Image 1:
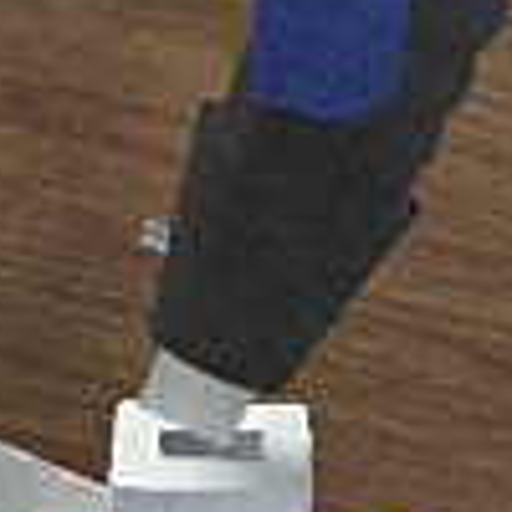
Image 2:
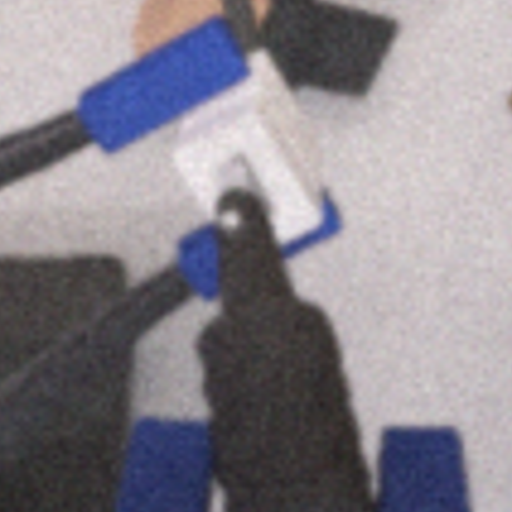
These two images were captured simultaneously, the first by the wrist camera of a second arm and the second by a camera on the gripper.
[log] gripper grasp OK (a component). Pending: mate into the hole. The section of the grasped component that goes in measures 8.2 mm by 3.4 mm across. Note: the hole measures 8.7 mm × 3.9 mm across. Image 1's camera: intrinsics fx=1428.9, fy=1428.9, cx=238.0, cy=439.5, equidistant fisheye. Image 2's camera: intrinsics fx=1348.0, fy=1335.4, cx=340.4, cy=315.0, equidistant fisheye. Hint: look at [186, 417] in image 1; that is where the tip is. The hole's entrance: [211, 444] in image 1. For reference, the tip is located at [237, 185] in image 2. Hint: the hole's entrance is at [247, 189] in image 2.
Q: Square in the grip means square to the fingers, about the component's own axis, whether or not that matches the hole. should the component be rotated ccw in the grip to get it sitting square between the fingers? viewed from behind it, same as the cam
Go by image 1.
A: no

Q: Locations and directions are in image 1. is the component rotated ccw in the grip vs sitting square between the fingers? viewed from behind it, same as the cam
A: yes

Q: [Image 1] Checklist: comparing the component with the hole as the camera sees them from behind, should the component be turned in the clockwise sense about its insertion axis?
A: No

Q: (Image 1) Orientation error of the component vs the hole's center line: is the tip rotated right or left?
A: Left

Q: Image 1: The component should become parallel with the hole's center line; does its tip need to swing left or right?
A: Right

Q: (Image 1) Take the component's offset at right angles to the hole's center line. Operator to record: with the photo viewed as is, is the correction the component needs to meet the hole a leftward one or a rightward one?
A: Rightward

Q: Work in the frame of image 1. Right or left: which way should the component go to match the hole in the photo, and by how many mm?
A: Right, 2 mm
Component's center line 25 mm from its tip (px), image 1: [309, 161]
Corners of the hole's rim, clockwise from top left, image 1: [159, 429], [264, 430], [265, 460], [157, 458]
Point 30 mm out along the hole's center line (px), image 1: [217, 112]
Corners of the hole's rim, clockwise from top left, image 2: [213, 167], [243, 152], [280, 211], [251, 225]
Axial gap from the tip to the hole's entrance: 3 mm
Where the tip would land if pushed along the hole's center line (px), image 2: [238, 175]
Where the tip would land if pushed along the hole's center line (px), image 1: [186, 443]
